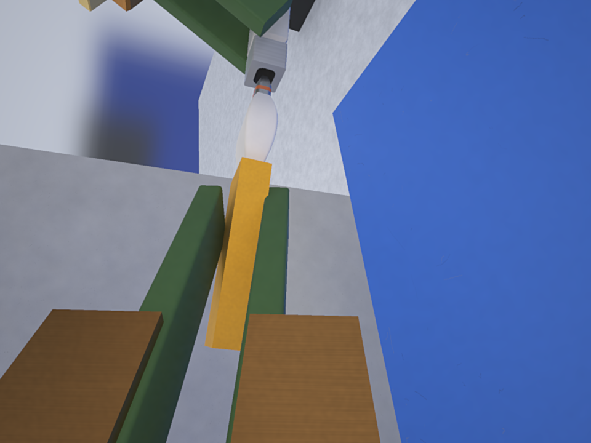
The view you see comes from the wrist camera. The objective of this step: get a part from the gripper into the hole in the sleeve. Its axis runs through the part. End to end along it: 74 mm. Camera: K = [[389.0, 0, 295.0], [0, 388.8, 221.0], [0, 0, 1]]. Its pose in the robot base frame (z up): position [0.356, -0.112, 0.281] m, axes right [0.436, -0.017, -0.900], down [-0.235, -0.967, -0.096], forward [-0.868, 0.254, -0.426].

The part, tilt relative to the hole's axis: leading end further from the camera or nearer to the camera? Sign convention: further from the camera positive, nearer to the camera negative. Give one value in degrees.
+0.9
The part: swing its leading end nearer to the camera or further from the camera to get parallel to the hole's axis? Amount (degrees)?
Nearer, 0.9 deg
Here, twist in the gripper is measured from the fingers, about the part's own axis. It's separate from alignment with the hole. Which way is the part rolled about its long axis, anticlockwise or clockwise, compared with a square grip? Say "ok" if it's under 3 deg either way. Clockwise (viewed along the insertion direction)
Clockwise
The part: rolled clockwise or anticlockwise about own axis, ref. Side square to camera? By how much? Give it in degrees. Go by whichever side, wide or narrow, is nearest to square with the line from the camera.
Clockwise, 7.7 deg
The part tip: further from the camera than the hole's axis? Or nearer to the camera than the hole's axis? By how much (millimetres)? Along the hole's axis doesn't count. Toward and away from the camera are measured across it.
0.0 mm
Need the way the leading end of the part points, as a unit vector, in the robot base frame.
[0.00, 0.99, -0.13]
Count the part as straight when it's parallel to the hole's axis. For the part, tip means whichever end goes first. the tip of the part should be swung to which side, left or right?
left
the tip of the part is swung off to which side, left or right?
right
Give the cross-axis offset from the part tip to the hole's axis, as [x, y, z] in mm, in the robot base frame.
[0.0, 0.0, 0.0]
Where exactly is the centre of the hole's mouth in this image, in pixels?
[264, 77]
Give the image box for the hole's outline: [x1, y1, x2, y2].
[253, 67, 275, 86]
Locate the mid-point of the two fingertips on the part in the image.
[245, 212]
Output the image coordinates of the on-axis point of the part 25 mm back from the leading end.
[252, 156]
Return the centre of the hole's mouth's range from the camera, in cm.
12.0 cm
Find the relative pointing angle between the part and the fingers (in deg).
40.7 deg
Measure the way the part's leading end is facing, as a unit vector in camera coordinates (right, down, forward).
[0.10, -0.95, 0.31]
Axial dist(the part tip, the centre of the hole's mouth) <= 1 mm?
Yes
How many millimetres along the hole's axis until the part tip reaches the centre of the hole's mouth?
0.7 mm
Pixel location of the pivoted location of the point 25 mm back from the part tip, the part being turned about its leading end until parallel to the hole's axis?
[257, 158]
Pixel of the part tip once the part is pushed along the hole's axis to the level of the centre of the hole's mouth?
[264, 77]
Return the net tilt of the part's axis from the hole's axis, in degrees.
2.9 deg
